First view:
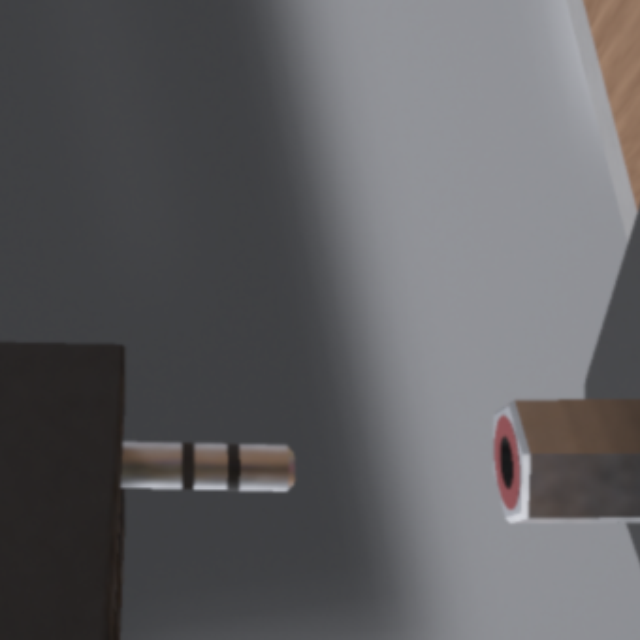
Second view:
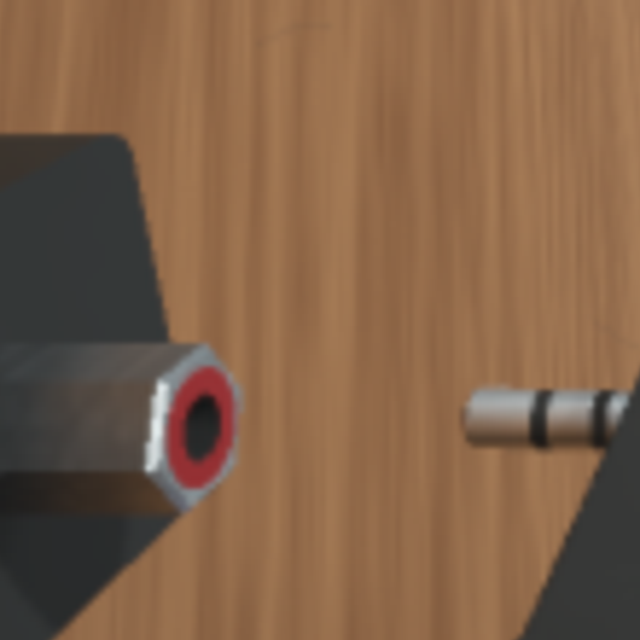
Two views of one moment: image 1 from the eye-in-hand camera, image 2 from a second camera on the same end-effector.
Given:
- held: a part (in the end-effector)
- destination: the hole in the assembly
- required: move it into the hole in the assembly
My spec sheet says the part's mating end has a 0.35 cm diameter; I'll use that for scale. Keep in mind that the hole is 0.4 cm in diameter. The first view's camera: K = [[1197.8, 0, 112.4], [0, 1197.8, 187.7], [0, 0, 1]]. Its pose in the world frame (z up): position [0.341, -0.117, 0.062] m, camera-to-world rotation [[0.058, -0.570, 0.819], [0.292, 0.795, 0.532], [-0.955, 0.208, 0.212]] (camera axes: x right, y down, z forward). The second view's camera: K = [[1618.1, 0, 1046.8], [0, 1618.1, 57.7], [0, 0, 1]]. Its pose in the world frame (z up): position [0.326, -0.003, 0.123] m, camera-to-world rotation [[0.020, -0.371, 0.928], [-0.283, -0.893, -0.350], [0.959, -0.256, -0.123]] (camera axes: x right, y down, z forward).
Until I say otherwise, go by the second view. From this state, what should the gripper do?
It's lined up and straight, so guide it straight in.
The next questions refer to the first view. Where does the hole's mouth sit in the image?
(507, 462)
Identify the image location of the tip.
(293, 468)
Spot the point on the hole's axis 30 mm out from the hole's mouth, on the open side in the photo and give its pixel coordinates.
(117, 465)
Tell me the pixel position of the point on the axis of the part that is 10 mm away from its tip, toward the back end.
(164, 465)
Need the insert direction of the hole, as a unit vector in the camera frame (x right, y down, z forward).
[1.00, -0.02, -0.05]
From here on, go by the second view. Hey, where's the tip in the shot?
(469, 417)
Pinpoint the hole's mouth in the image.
(201, 427)
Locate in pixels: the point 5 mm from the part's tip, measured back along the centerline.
(553, 419)
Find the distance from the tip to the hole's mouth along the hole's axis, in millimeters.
16.3
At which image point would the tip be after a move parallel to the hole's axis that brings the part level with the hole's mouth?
(200, 419)
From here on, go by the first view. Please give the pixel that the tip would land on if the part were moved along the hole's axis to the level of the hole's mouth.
(505, 466)
